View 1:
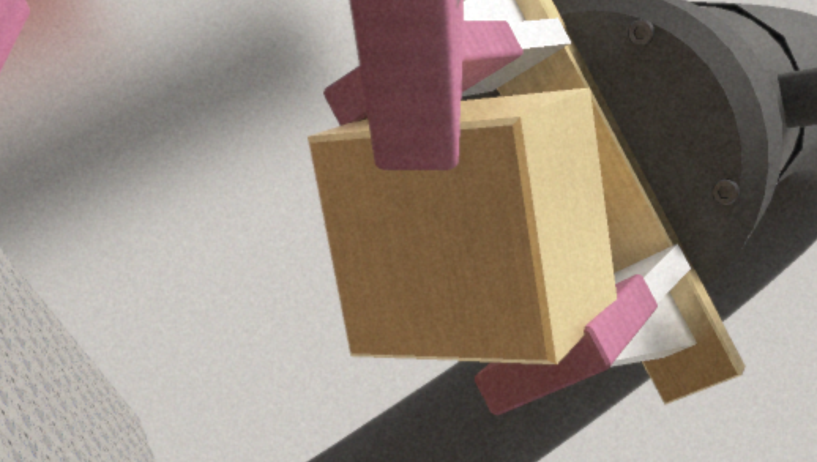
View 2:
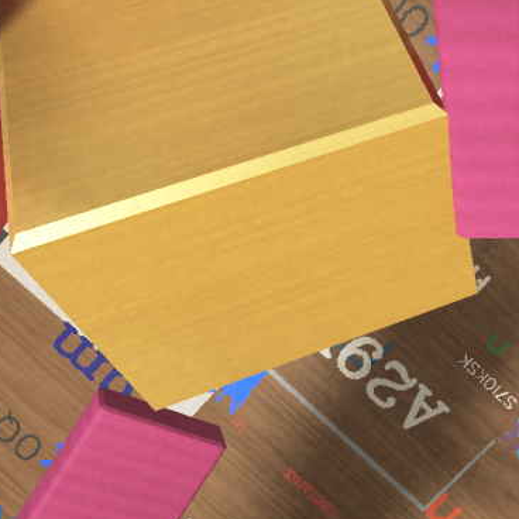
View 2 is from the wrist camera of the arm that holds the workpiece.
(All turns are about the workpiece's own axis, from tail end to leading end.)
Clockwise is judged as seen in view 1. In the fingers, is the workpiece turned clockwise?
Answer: yes
